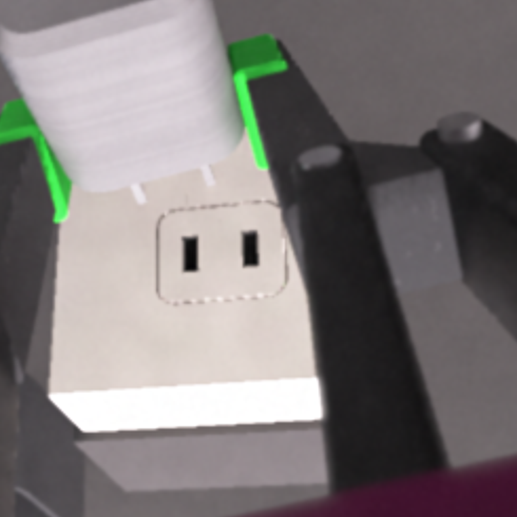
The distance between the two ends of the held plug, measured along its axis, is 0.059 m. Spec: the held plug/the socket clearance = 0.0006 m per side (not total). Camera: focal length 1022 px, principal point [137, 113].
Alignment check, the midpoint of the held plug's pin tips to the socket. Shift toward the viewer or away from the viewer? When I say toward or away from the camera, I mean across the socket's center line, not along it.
Away

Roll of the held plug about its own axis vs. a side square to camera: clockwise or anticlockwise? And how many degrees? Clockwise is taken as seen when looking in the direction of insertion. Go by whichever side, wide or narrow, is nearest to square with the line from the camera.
9° clockwise

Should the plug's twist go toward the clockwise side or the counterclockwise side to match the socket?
clockwise

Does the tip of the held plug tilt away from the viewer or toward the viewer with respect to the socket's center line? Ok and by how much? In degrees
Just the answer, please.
2° toward

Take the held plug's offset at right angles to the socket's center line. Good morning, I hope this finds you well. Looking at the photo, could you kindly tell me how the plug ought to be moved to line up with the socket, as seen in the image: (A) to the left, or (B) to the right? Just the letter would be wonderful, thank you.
B

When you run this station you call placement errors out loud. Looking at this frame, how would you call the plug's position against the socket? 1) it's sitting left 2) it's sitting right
1
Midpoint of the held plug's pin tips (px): [174, 180]
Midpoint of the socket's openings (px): [220, 251]
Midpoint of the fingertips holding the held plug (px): [148, 112]
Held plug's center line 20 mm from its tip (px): [149, 119]
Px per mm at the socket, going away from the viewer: 4.3
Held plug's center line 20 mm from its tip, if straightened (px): [149, 122]
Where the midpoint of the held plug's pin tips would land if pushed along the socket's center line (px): [209, 260]
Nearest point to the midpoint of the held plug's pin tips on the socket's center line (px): [187, 169]
